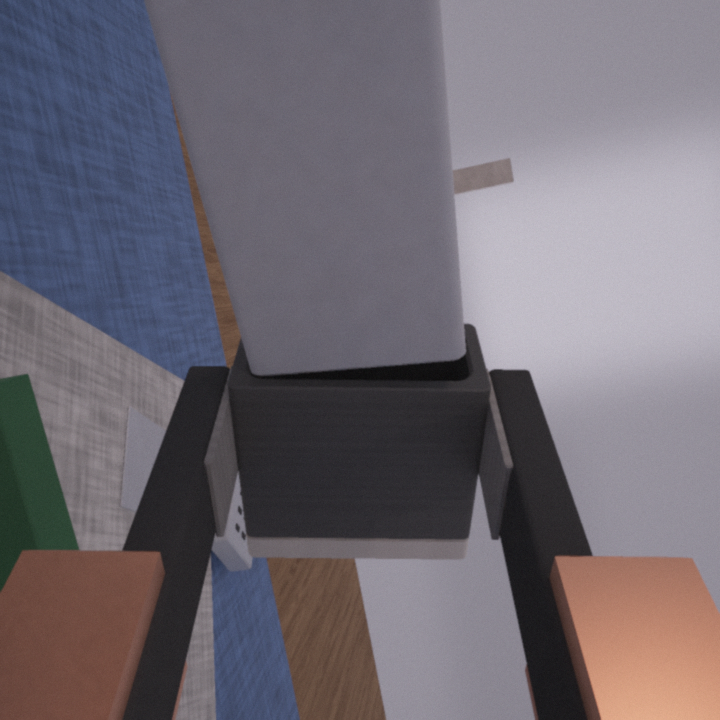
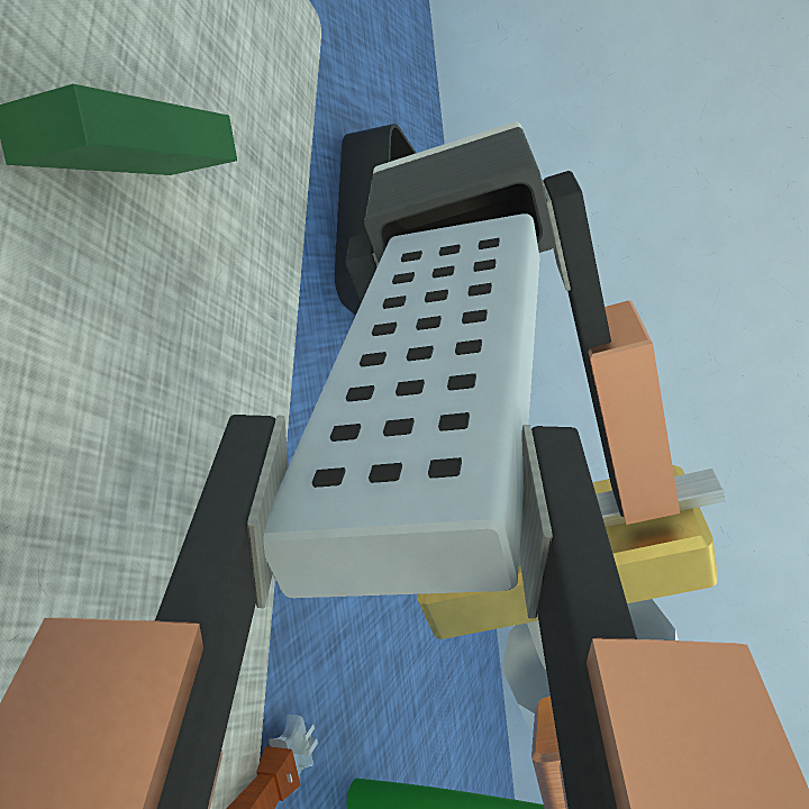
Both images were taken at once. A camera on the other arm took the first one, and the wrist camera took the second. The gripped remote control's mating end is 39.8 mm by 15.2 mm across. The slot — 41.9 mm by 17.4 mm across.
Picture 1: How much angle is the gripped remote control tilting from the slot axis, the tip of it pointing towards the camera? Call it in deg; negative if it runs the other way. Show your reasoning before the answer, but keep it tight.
If it were straight, the gripped remote control would be seen about 57° from end-on
It's seen about 58° from end-on
Its tail end leans 58 - 57 = 1° farther from the camera, so its tip points closer to the camera
Answer: 1
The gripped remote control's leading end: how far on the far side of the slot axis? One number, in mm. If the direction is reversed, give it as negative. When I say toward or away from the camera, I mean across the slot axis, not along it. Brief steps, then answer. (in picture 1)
Picture 1: tip at (358, 348), slot at (359, 352)
Picture 2: tip at (463, 249), slot at (460, 234)
Let g be the gap along the axis, d the offset away from picture 1's camera, and s the offset to the right in picture 1
s ≈ -0.2 mm
In picture 1 it looks 0.8 mm out along the axis: 0.84 g + 0.55 d = 0.8
In picture 2 it looks 4.3 mm out along the axis: 0.37 g - 0.92 d - 0.16 s = 4.3
Solving: g = 3.2 mm, d = -3.4 mm
Answer: -3.4
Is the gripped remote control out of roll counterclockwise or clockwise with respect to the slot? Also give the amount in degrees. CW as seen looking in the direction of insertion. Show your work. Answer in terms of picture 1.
Across its tip, its midline runs from (262, 356) to (459, 339)
Matched to the slot, that would run from (261, 360) to (458, 336)
So it's rolled about 4° clockwise
Answer: clockwise, 4 degrees
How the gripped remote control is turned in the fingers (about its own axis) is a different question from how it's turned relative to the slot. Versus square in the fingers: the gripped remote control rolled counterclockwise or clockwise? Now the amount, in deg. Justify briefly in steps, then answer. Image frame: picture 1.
Across its tip, its midline runs from (262, 356) to (459, 339)
Square in the fingers, that would run from (271, 341) to (456, 356)
So it's rolled about 16° counterclockwise
Answer: counterclockwise, 16 degrees
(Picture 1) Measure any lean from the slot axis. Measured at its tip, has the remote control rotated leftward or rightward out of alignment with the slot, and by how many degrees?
Rightward, 9°
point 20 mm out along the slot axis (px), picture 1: (360, 259)
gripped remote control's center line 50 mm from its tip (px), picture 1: (309, 69)
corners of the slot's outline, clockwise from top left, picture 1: (258, 328), (461, 330), (472, 379), (246, 376)
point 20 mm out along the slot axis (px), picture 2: (463, 263)
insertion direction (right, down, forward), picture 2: [0.02, -0.56, 0.83]
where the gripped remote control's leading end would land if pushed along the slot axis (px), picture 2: (463, 245)
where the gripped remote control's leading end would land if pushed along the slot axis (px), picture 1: (358, 362)
